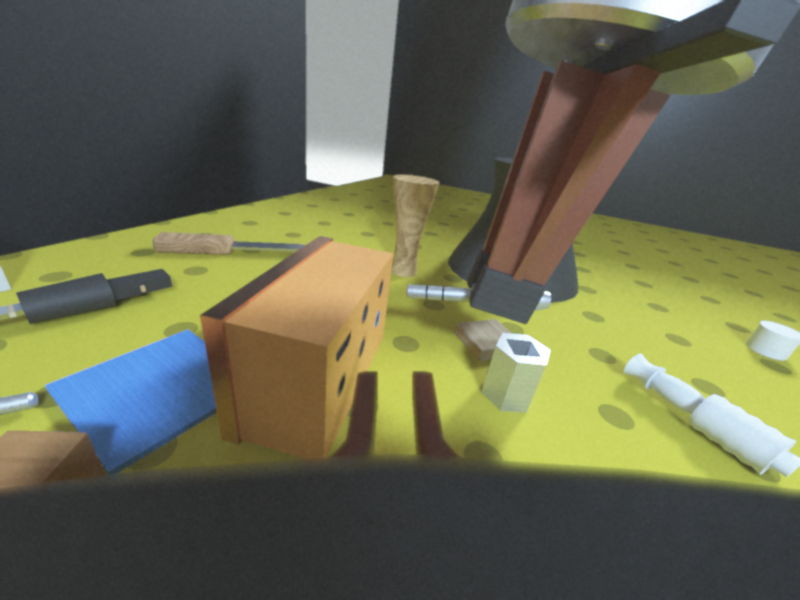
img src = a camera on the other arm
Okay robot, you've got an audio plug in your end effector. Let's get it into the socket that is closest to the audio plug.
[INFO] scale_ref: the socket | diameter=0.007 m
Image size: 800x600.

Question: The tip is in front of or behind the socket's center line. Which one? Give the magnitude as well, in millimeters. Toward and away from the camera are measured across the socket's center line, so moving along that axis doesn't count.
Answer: Unclear from this view: somewhere between 5.0 mm in front and 6.0 mm behind. I'd look again from closer, or from another side.

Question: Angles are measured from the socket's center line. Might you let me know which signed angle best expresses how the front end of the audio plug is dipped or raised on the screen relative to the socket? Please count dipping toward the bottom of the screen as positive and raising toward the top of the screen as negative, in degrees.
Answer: +8°

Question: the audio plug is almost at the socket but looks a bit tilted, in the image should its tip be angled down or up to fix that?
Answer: its tip should be angled up.
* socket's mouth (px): (380, 288)
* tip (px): (406, 291)
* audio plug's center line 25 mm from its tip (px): (460, 294)
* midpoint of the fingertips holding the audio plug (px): (494, 301)
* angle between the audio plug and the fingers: 73 degrees

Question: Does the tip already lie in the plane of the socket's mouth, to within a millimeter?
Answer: no
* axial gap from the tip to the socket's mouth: 12.7 mm
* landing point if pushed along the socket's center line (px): (381, 285)
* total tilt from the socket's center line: 8 degrees
